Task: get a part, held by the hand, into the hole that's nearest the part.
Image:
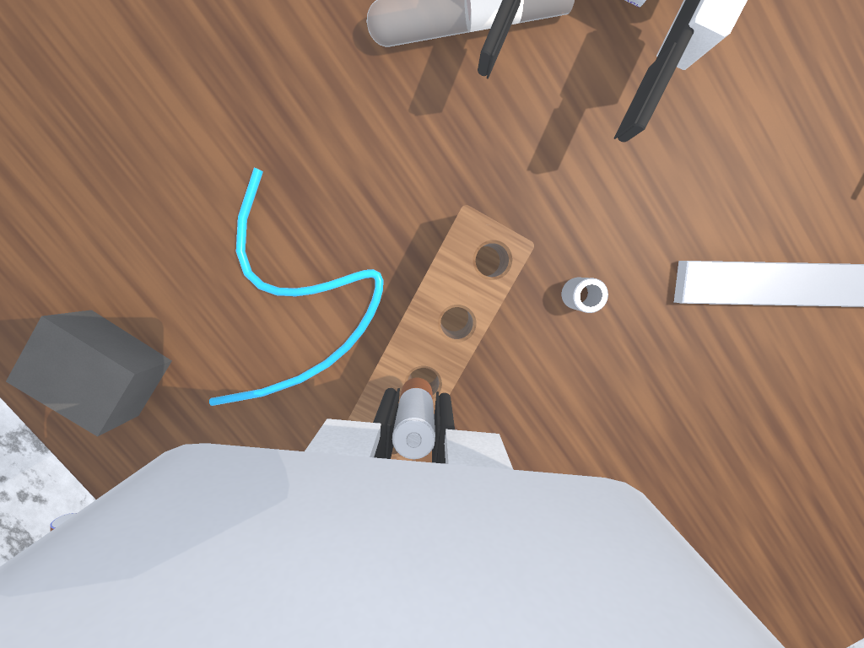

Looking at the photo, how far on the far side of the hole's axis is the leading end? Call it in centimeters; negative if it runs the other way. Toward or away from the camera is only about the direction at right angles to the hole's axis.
-0.23
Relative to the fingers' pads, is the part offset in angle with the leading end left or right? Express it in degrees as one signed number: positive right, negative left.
-1
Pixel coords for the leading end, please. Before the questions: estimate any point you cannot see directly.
(416, 392)
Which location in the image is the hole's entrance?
(423, 384)
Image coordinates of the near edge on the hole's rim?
(424, 368)
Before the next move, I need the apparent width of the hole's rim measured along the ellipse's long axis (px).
32 px
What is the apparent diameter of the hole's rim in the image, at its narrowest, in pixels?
30 px
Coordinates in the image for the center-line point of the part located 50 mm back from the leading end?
(413, 439)
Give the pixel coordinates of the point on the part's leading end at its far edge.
(415, 407)
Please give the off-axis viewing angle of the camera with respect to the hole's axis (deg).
18°
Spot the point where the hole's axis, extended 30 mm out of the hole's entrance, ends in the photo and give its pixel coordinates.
(421, 405)
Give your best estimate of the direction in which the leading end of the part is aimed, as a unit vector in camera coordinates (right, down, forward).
[-0.02, -0.12, 0.99]
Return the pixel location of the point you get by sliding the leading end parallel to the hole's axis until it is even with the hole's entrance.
(418, 379)
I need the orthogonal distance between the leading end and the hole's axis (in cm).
0.36 cm
